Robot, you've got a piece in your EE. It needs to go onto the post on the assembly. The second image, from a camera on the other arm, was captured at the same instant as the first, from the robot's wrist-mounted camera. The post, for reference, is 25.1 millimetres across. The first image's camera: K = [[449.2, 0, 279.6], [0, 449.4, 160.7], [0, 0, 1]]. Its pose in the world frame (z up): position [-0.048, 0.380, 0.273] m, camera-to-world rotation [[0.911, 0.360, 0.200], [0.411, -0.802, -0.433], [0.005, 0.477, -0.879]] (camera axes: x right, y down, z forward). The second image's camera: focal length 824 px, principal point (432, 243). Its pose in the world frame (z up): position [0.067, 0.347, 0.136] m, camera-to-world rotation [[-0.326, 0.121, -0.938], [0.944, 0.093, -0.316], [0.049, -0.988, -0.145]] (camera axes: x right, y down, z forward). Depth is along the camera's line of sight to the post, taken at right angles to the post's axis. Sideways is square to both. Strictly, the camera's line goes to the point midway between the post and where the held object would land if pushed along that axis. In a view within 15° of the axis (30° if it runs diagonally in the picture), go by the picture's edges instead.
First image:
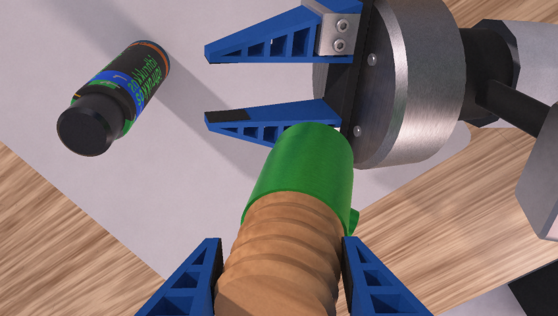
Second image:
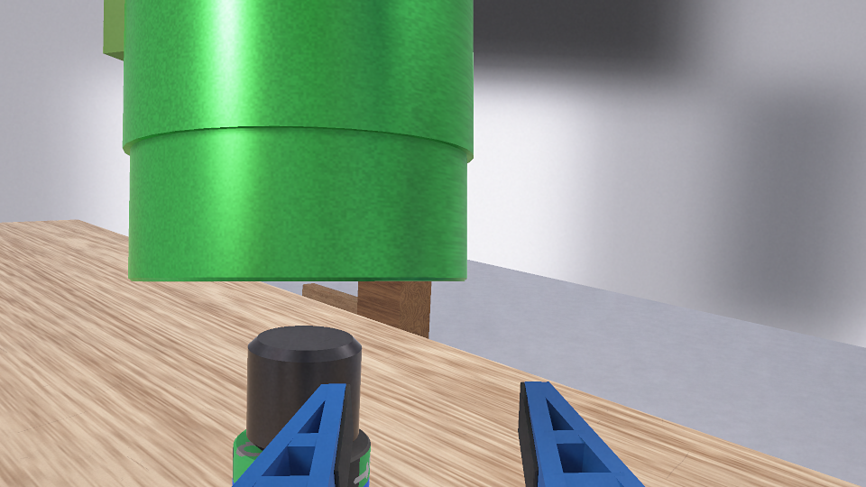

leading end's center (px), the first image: (312, 158)
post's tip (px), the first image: (83, 134)
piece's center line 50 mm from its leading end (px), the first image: (290, 242)
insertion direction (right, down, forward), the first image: [0.00, -0.48, 0.88]
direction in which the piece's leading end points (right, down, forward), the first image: [0.19, -0.50, 0.85]
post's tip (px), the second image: (305, 337)
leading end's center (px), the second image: (303, 281)
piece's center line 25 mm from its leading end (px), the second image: (304, 21)
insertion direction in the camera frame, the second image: [-0.05, 0.99, 0.14]
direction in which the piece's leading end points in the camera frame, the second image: [0.00, 1.00, -0.05]
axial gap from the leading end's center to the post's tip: 33.0 mm
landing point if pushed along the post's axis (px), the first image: (307, 123)
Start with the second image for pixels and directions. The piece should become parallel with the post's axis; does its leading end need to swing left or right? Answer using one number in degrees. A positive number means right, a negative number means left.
-1
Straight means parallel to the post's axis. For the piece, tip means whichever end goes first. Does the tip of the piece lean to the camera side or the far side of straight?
It leans to the camera side, by 11°.
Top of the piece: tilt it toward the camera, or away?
Toward
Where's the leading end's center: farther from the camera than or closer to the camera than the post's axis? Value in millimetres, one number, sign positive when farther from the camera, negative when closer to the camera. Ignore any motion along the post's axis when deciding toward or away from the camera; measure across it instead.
-102.2
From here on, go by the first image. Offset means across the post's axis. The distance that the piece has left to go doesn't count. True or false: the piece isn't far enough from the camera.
True
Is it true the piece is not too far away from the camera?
Yes
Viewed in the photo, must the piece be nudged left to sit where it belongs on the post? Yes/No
Yes
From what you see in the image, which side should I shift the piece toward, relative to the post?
The left
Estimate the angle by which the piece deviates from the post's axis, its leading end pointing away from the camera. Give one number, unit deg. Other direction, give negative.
-6
